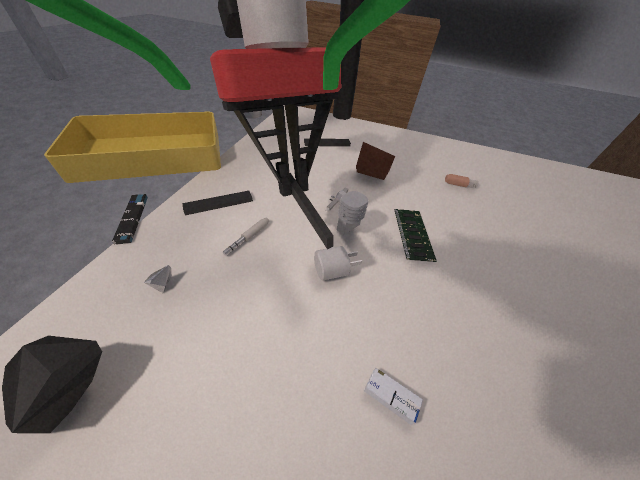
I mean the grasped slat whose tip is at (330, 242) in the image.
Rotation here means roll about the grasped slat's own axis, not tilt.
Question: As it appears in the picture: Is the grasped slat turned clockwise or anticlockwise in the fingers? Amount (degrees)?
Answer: anticlockwise, 11.5°
